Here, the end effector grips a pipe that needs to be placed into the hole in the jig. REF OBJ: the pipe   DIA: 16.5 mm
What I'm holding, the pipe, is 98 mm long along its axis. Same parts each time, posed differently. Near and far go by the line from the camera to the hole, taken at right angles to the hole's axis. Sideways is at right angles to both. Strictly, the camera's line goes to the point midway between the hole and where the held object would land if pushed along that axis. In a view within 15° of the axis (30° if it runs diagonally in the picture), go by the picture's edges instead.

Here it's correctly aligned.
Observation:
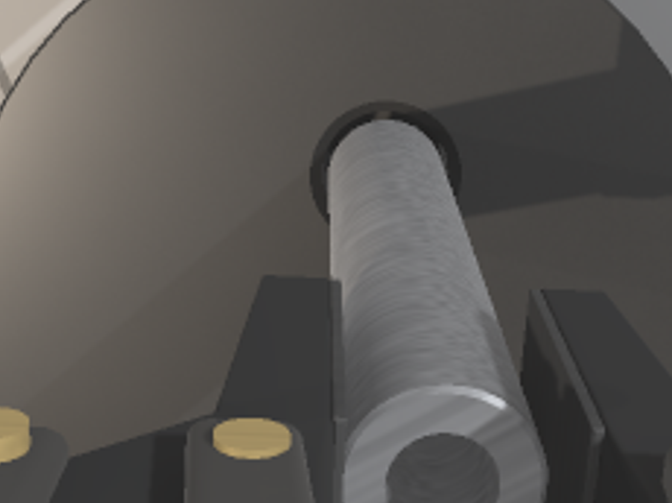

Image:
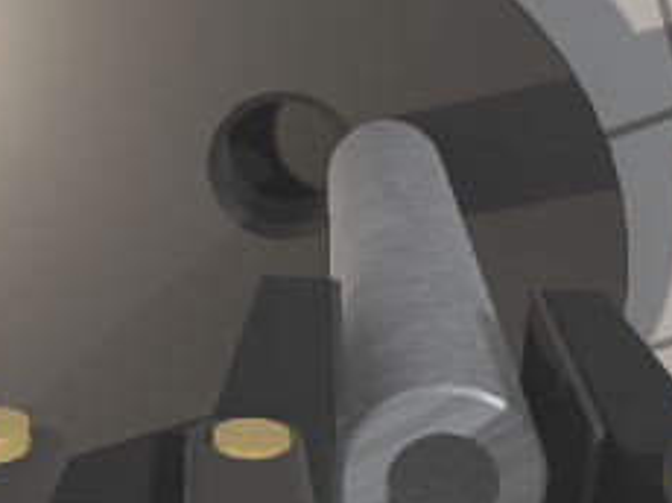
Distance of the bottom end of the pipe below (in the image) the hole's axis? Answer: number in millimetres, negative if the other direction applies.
2
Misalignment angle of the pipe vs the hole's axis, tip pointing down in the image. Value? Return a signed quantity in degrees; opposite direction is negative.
1
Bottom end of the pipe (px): [385, 176]
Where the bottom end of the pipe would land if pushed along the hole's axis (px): [385, 176]
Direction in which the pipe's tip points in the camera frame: [-0.04, -0.33, 0.94]

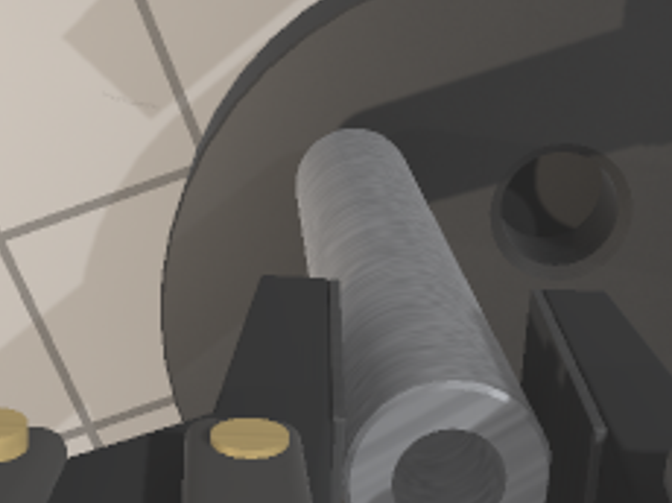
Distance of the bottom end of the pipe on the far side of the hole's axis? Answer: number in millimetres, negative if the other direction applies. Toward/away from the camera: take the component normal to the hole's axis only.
-17
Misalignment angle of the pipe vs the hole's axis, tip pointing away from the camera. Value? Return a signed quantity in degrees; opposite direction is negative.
2
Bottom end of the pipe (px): [353, 185]
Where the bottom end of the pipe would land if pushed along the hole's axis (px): [352, 168]
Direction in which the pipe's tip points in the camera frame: [-0.10, -0.32, 0.94]

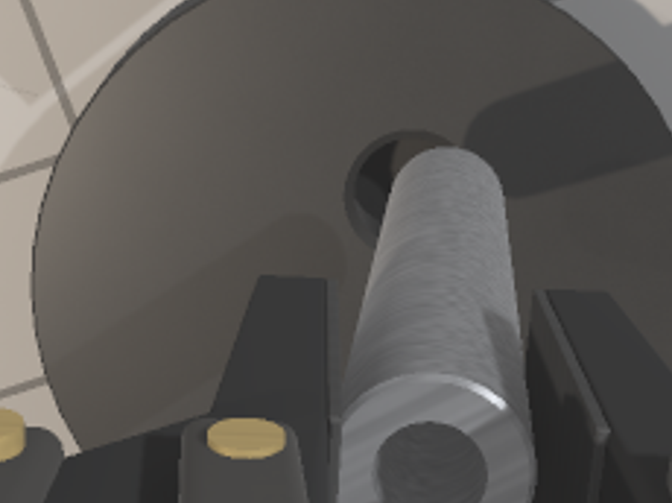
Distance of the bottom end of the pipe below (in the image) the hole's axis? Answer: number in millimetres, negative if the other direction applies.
-5
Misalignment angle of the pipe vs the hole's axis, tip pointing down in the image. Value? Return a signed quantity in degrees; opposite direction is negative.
2
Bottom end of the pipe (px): [446, 203]
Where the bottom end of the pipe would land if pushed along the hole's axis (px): [427, 164]
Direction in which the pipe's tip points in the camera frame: [0.06, -0.29, 0.96]

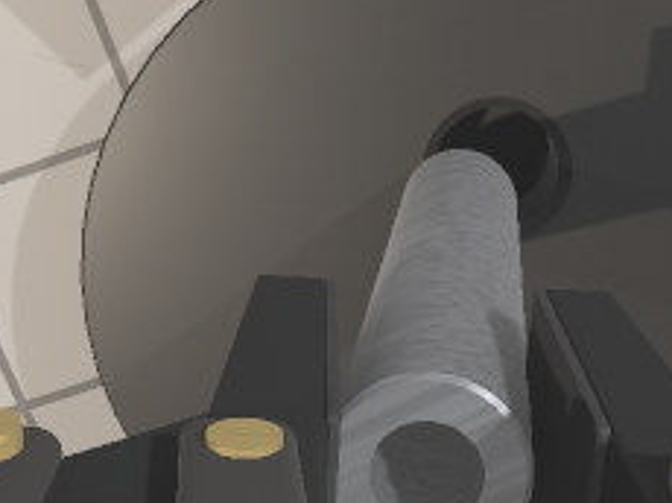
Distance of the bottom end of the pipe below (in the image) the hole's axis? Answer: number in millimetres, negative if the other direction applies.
4
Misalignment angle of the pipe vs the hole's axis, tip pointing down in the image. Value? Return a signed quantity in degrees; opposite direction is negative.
2
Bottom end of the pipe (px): [459, 205]
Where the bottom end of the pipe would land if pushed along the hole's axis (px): [458, 201]
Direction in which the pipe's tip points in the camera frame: [0.08, -0.28, 0.96]

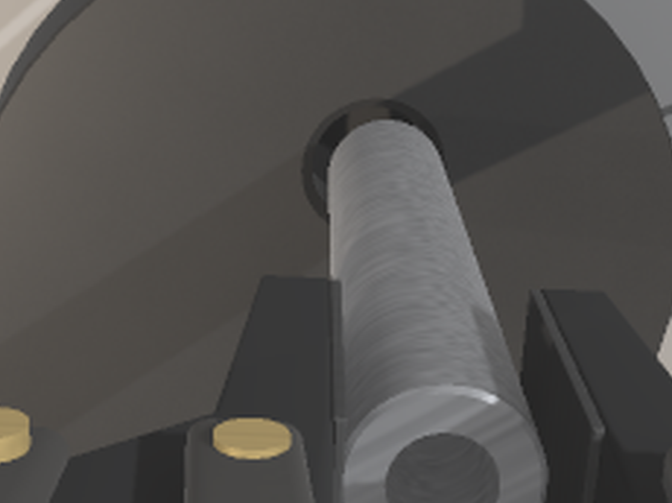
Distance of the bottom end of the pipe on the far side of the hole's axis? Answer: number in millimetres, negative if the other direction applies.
-2
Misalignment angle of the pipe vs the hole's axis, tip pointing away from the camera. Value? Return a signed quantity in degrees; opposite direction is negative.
8
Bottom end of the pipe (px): [385, 176]
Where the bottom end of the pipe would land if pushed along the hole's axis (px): [375, 156]
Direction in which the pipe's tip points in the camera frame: [-0.04, -0.33, 0.94]

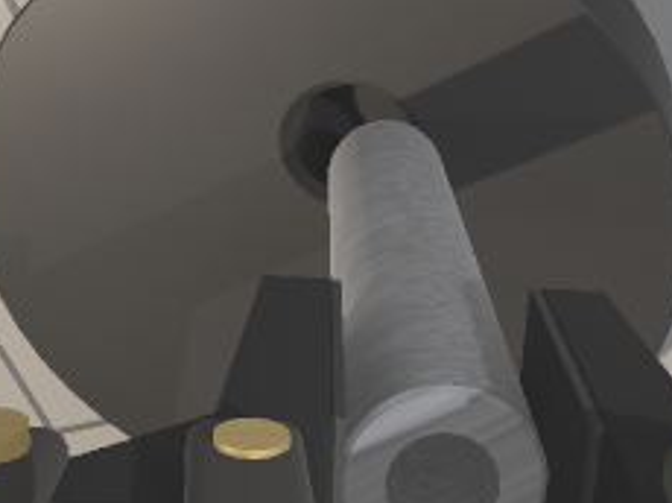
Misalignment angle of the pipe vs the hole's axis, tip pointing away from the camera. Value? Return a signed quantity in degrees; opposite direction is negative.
19
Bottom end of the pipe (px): [385, 176]
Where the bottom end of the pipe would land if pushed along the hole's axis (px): [391, 154]
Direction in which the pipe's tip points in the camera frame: [-0.04, -0.33, 0.94]

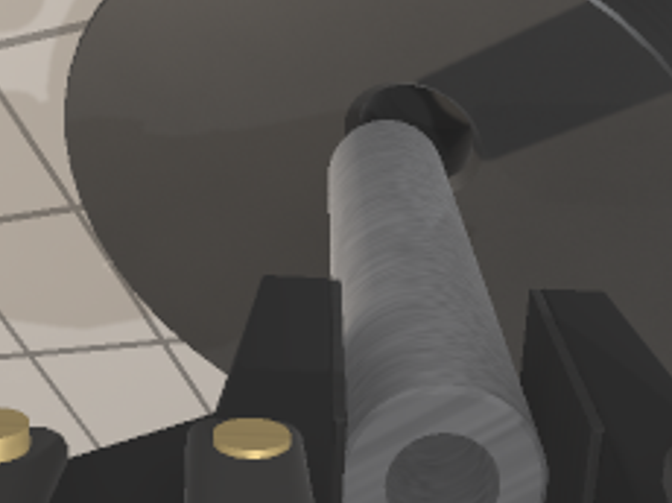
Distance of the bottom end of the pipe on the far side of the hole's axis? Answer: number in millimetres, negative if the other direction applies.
-4
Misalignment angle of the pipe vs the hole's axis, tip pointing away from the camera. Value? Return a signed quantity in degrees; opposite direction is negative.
31
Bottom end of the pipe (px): [385, 176]
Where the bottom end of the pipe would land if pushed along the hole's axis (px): [410, 121]
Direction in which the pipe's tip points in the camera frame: [-0.04, -0.33, 0.94]
